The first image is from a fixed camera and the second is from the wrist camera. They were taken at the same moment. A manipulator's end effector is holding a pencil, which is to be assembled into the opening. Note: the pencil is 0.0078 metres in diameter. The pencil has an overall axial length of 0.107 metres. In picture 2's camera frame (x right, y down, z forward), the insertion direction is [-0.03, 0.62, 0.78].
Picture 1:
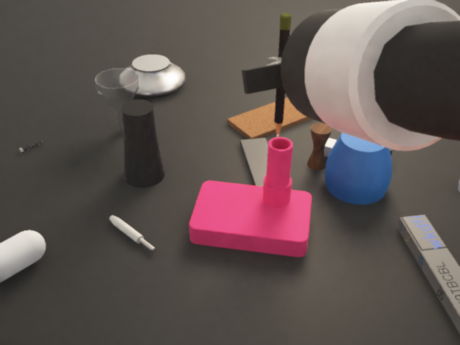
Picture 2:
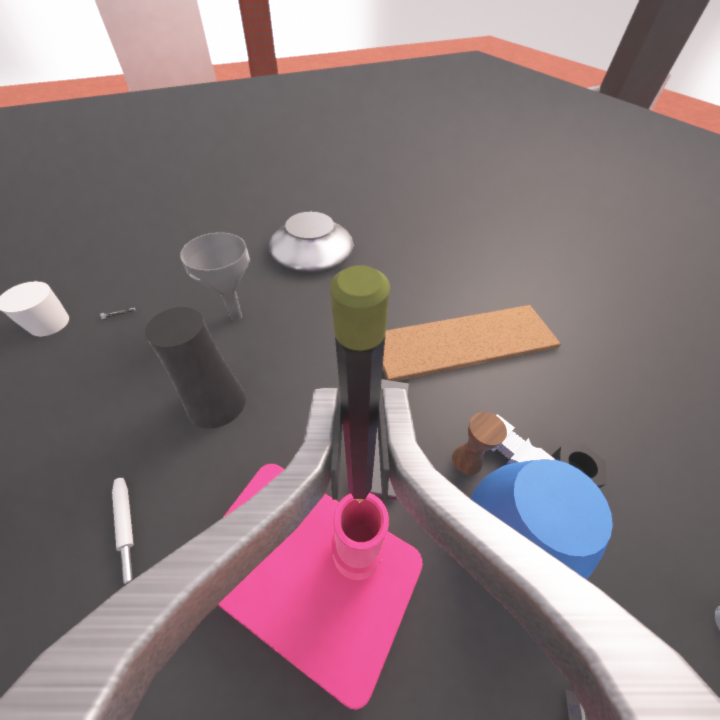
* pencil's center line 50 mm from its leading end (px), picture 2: [360, 449]
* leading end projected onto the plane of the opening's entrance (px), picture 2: [359, 503]
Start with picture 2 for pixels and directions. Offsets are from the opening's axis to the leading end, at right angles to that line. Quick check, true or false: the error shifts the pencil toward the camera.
False
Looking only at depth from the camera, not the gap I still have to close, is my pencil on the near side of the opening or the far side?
It's on the far side.
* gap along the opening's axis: 3 mm
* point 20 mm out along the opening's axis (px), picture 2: [362, 502]
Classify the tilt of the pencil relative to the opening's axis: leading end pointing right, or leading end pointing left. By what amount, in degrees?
right, 1.2°
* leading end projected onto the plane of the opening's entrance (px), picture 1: [277, 140]
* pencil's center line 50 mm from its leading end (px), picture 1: [281, 84]
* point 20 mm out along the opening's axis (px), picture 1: [282, 122]
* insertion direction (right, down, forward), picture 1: [-0.01, 0.80, 0.60]
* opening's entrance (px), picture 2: [361, 519]
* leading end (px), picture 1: [277, 137]
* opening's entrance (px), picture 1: [280, 143]
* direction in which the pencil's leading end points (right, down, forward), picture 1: [0.00, 0.76, 0.64]
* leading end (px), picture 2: [360, 501]
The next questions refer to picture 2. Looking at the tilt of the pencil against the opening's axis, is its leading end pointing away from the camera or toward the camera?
away
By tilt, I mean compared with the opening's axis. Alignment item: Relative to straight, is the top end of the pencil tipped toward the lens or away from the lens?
The top end is tipped 2.7° toward the lens.
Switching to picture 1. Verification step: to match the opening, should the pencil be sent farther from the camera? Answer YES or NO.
NO
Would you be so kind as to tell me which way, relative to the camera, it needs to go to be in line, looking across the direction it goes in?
Toward the camera
